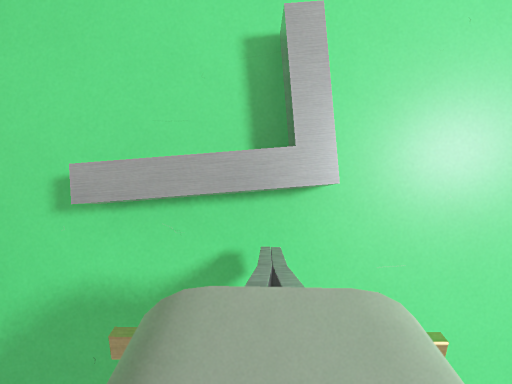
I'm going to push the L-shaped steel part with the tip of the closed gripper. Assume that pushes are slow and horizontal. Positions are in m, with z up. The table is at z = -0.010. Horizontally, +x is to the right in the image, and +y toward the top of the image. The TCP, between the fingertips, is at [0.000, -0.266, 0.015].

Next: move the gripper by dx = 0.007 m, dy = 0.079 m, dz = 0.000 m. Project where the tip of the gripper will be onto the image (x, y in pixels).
[282, 122]

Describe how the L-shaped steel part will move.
It slides, and turns counterclockwise by about 25° (seen from above).

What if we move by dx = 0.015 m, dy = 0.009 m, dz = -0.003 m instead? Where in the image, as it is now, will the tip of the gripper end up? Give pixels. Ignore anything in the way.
[295, 242]

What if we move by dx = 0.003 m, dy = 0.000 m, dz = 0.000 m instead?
[275, 259]

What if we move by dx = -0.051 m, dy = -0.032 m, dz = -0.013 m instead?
[186, 308]
